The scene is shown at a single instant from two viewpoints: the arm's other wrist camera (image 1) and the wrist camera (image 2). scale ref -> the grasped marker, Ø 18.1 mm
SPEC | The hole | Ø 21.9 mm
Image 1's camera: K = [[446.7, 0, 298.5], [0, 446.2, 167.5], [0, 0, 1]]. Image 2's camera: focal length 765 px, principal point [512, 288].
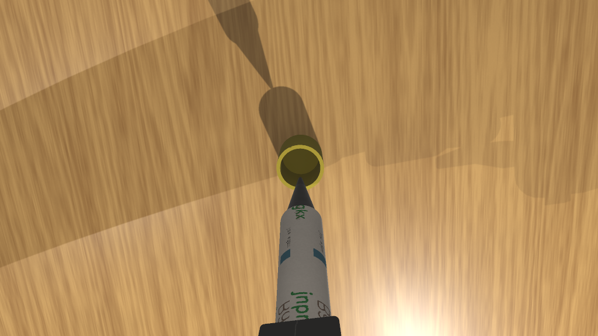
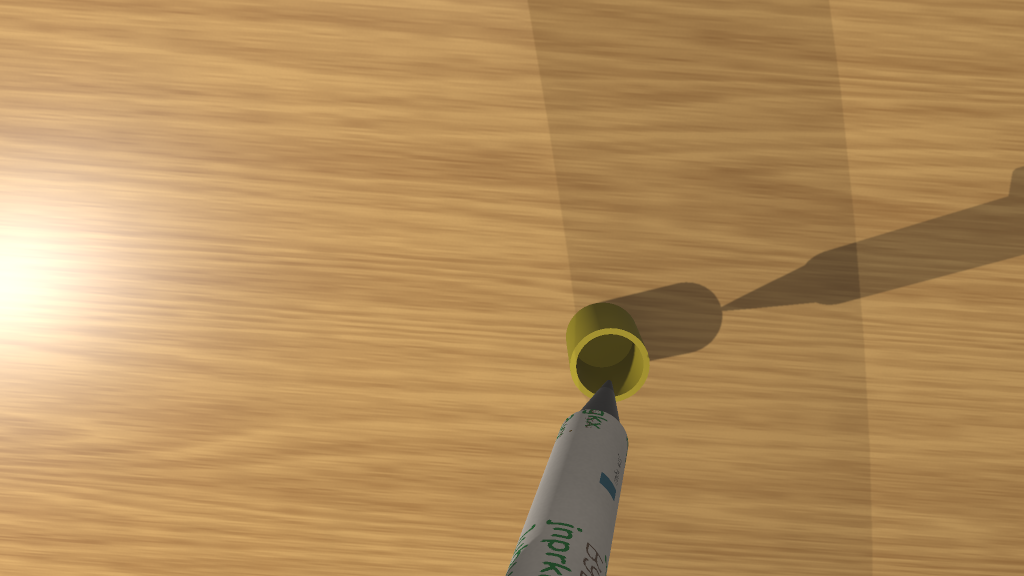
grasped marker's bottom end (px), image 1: [300, 178]
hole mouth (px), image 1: [300, 168]
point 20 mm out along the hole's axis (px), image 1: [299, 178]
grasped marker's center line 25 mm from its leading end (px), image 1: [300, 204]
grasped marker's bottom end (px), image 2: [609, 382]
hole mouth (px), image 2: [609, 365]
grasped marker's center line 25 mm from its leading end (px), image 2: [599, 416]
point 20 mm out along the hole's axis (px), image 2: [616, 390]
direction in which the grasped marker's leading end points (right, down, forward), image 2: [0.22, -0.26, 0.94]
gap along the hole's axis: 14.0 mm
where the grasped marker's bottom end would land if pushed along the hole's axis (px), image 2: [604, 365]
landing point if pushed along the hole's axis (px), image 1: [300, 171]

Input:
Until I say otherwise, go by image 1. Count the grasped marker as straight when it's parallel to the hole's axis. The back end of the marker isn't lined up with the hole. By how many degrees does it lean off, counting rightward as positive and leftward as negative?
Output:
+2°

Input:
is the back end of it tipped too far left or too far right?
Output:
right

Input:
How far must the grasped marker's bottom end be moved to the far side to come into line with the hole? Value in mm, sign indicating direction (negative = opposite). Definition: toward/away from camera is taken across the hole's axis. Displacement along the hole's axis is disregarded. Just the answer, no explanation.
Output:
-1.7

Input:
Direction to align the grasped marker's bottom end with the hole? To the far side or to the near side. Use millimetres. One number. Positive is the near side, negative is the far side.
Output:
1.7

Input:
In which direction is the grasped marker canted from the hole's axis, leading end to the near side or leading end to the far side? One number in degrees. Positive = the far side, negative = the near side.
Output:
-11

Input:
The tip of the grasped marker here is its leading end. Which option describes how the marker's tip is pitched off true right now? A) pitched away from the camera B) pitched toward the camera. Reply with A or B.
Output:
B
